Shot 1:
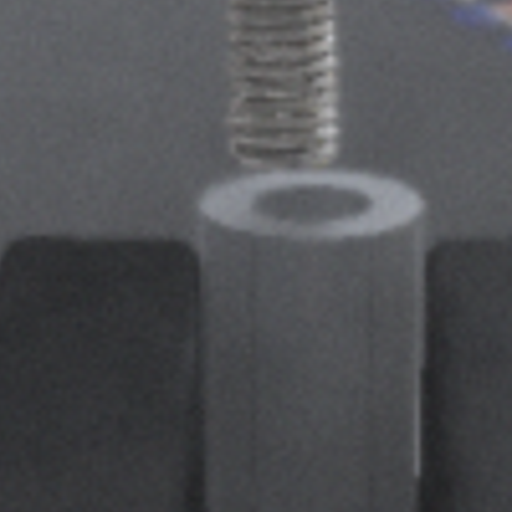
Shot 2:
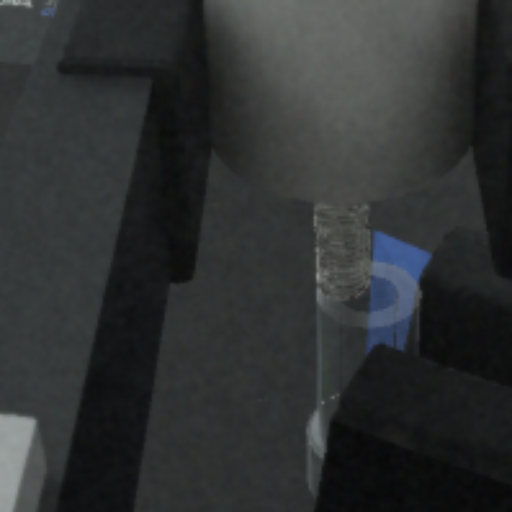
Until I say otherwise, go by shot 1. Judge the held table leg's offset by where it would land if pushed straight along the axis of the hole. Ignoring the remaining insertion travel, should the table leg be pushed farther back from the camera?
No.

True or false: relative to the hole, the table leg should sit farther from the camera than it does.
False

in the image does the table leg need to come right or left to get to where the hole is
right

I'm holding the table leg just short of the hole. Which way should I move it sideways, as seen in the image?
Right.
